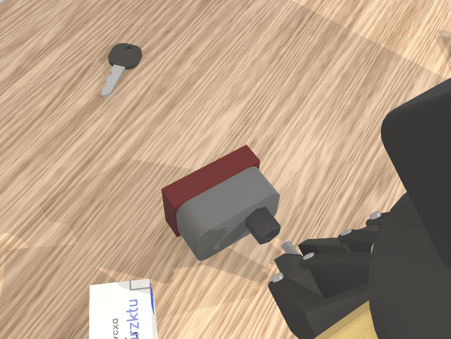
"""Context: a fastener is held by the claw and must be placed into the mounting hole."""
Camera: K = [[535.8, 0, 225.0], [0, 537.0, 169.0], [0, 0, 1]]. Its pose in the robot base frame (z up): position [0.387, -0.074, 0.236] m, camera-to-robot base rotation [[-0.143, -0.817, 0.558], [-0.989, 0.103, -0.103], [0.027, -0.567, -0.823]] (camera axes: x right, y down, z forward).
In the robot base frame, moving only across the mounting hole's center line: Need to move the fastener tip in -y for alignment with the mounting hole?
No

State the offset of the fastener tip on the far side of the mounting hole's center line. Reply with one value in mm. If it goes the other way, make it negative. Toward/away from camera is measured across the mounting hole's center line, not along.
1

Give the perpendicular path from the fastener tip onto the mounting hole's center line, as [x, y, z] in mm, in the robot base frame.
[-1.4, 3.0, 0.0]

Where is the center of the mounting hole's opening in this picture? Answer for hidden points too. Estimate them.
(270,235)

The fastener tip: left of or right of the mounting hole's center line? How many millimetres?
3 mm right

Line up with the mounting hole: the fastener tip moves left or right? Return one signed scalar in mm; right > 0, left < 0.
-3

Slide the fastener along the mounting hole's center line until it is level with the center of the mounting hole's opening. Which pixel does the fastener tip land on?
(276,232)

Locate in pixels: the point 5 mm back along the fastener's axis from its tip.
(291,251)

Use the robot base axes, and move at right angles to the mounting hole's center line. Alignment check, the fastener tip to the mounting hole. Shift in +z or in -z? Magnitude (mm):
0 mm

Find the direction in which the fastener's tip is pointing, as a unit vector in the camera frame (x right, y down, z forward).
[-0.54, -0.68, 0.50]

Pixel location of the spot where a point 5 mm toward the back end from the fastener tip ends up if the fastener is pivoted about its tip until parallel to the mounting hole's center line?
(291,251)

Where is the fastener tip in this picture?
(284,243)

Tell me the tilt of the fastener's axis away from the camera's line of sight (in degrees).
70

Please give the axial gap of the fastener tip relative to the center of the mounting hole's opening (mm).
6

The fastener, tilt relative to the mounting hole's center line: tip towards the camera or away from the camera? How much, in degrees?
2° away
